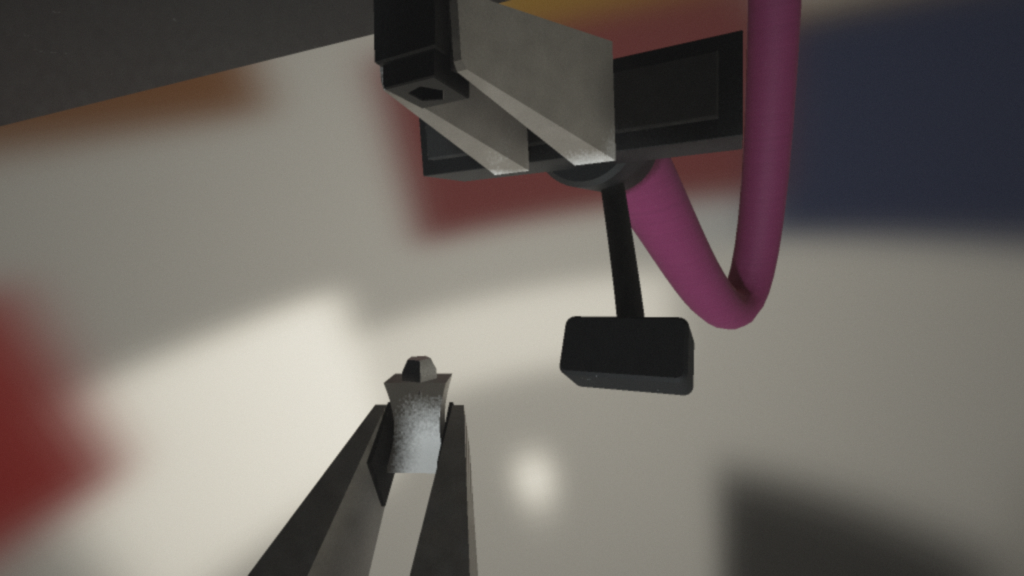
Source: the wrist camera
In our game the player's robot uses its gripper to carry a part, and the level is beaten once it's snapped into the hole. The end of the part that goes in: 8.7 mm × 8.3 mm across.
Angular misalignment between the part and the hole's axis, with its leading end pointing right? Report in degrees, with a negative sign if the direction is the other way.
0
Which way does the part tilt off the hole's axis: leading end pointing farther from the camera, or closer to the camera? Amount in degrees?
closer, 1°
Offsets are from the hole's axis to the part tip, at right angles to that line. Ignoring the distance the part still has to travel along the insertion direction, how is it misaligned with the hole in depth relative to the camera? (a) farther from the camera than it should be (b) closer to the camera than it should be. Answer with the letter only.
b
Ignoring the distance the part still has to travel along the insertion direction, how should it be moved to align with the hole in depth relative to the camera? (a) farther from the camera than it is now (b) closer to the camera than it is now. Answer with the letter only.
a
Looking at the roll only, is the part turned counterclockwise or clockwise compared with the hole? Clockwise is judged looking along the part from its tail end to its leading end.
clockwise
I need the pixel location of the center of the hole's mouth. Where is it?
(427, 94)
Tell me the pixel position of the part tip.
(418, 358)
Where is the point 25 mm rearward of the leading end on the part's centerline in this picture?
(420, 452)
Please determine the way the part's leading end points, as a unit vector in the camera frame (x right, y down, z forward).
[-0.01, -1.00, -0.04]
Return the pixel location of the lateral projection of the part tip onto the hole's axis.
(430, 354)
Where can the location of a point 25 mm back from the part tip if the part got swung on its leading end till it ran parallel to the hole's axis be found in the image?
(420, 453)
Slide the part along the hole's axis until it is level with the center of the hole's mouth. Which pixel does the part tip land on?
(415, 87)
